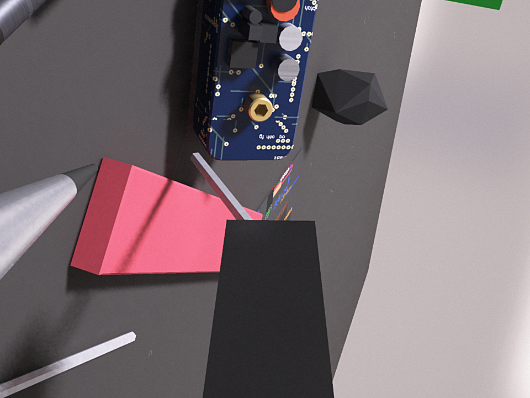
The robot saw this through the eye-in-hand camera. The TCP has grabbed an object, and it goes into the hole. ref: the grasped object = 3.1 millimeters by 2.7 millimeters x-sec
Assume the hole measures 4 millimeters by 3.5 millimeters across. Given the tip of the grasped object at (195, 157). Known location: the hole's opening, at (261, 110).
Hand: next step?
Swing the object's rear end 3° left and 3° down in the image, pivoting on its tip. Roll it 8° clockwise, as seen from its rear end. Shift the object 20 mm right and 9 mm up in the image. Then push it straight in.
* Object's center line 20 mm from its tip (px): (218, 186)
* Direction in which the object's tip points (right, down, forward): [-0.37, -0.40, 0.84]
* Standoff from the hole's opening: 4 mm
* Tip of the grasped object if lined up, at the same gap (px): (265, 115)
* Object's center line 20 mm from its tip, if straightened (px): (215, 191)
